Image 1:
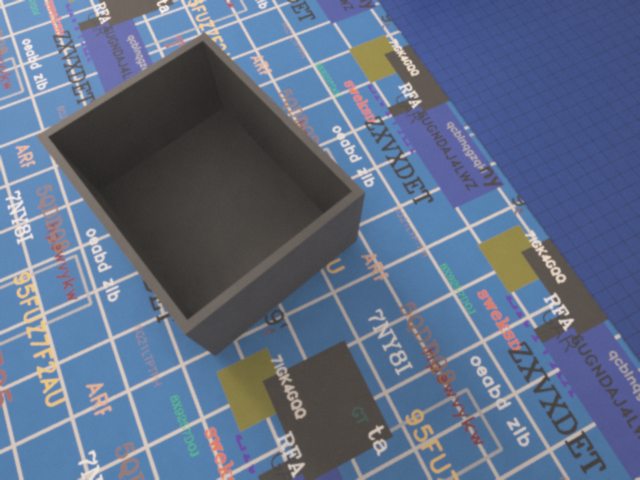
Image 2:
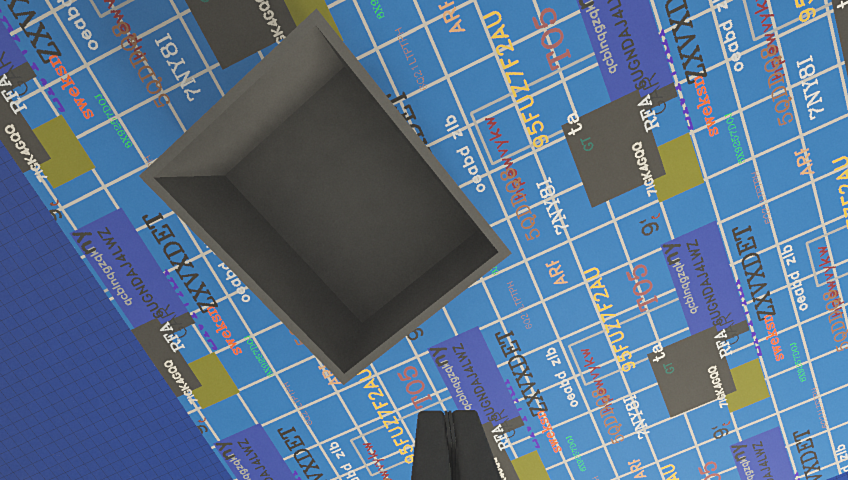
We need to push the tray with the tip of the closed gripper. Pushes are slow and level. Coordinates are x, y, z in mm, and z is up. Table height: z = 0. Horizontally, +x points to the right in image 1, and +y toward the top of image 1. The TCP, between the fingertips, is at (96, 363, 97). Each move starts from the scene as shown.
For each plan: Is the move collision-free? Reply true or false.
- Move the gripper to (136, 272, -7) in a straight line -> false
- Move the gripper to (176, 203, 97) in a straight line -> true
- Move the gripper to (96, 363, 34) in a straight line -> true
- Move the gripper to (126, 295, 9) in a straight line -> false
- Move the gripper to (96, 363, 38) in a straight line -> true
